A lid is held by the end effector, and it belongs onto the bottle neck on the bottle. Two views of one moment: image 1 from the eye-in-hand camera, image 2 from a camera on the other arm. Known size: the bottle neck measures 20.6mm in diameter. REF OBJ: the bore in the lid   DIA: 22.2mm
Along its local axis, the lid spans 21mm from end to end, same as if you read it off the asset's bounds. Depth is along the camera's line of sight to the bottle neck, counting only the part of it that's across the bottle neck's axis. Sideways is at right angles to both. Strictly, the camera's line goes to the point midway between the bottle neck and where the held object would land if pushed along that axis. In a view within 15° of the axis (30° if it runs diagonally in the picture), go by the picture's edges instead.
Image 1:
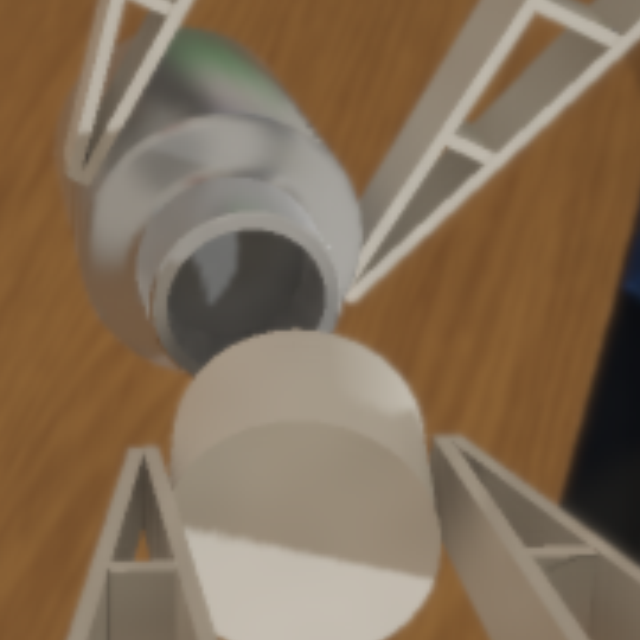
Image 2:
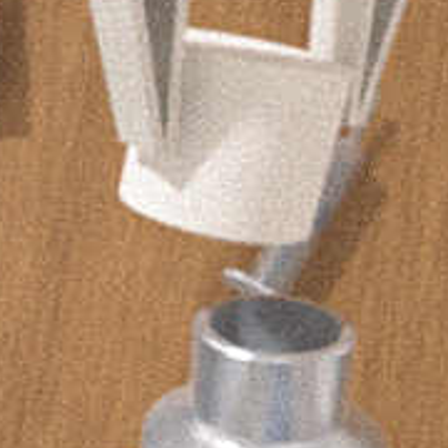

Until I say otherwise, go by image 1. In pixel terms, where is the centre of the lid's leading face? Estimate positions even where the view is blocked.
[296, 440]
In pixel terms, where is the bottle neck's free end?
[246, 303]
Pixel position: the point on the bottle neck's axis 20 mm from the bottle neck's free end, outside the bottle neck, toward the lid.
[282, 383]
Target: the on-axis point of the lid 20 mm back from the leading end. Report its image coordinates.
[298, 537]
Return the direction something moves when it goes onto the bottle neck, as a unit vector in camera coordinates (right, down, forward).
[0.00, -0.40, 0.92]
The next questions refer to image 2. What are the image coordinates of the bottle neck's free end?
[274, 324]
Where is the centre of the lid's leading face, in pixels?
[213, 212]
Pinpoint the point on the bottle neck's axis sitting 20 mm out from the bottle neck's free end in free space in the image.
[289, 175]
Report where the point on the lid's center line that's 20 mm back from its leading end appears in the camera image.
[251, 59]
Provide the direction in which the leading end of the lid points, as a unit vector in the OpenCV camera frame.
[-0.18, 0.92, 0.35]
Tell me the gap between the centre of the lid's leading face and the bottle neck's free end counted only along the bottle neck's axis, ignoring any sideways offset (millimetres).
12.4 mm
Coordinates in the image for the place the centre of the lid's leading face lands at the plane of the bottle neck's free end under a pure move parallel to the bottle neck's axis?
[207, 300]
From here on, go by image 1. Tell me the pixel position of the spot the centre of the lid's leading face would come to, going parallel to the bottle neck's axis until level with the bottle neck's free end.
[273, 388]
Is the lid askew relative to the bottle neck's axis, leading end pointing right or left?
right
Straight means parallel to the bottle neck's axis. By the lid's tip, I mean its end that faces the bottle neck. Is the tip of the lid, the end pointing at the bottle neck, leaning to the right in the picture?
Yes
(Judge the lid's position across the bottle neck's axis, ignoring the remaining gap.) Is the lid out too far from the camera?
Yes
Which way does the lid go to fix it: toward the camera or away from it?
Toward the camera, 10.7 mm.
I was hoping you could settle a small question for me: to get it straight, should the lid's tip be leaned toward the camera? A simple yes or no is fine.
Yes
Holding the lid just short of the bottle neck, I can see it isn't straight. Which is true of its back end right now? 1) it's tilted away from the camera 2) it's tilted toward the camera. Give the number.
2
